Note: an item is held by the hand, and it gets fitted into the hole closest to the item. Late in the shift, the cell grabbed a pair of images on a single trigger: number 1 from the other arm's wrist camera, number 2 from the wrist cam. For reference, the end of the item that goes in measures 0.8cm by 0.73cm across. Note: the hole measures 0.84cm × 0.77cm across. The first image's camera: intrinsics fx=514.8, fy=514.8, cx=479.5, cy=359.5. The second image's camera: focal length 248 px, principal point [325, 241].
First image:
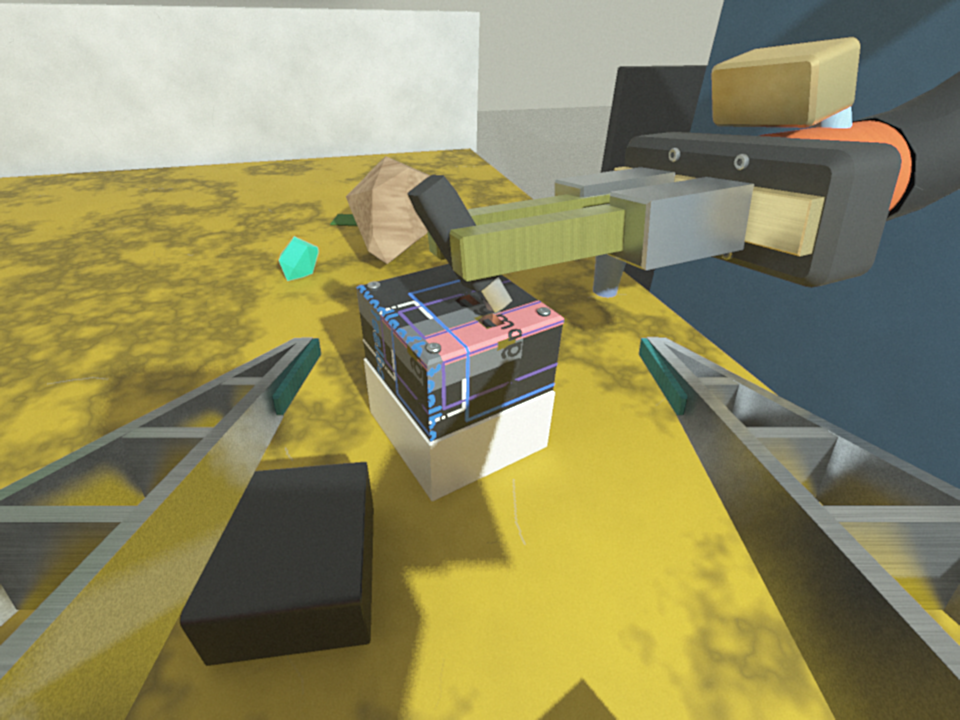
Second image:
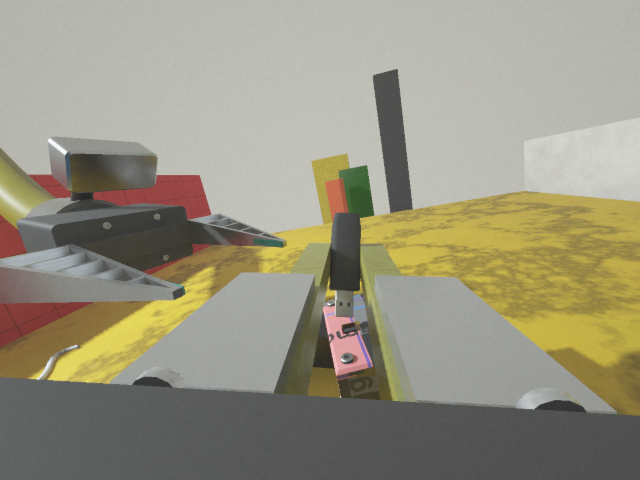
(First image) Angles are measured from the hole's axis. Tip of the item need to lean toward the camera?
Yes

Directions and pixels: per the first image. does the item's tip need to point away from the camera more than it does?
no

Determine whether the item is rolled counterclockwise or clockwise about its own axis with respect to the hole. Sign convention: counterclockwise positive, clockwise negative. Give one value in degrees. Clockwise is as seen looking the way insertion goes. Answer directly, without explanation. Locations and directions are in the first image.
-0.6

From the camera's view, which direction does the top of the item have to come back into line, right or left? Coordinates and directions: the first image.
Right

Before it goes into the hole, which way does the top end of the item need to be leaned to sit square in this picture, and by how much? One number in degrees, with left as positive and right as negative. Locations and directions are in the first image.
-30.5°

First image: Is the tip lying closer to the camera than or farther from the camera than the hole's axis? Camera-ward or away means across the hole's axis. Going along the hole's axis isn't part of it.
Closer

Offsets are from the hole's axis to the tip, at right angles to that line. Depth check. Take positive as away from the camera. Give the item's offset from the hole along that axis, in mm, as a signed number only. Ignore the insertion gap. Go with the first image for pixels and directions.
-0.9

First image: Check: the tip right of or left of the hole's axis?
Right

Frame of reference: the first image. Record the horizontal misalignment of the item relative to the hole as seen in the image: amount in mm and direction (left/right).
2.8 mm right

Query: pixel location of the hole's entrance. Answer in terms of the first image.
[490, 321]

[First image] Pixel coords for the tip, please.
[499, 305]

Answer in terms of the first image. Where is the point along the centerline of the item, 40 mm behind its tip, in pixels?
[440, 210]

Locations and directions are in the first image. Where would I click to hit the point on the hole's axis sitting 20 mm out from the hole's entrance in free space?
[493, 272]

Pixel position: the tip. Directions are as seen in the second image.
[343, 316]

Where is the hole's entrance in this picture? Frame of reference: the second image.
[350, 327]

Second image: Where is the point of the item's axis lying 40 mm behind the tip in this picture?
[345, 233]

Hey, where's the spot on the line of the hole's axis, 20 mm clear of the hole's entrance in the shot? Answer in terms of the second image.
[343, 289]

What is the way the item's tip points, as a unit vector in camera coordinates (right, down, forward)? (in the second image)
[-0.05, 0.97, -0.24]

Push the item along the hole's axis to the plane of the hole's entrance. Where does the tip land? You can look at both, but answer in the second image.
[346, 330]

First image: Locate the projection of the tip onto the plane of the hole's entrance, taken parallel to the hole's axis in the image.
[498, 322]

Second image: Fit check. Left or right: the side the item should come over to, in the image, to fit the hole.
Right
